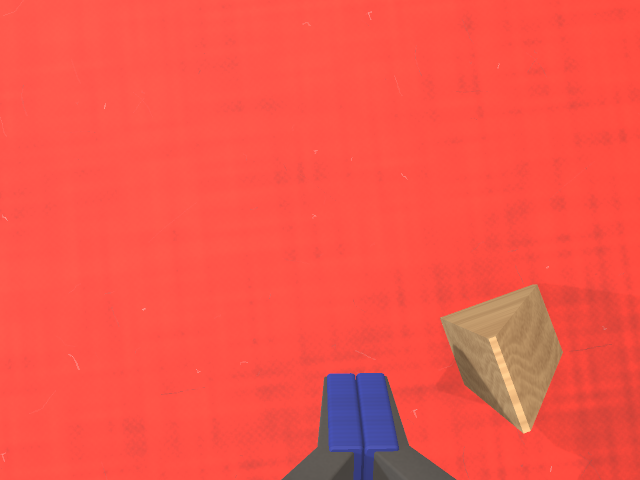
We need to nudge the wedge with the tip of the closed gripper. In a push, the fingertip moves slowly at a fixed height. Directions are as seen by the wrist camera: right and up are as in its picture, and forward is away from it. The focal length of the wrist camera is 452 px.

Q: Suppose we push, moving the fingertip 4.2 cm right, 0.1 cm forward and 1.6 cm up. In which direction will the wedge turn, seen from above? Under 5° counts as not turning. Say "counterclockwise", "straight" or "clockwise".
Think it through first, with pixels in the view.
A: The push goes from [355, 397] to [492, 341].
In the view, it goes mostly right.
The center of mass is at [503, 347]. Projected to the push's height, it's at [523, 356].
The push's line passes above the center of mass.
Pushing right, above the center of mass, turns it clockwise.
Answer: clockwise

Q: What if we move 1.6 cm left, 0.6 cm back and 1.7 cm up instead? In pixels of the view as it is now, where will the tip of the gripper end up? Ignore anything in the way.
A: [300, 344]

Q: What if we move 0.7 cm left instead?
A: [330, 397]

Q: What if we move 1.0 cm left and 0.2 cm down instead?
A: [321, 404]
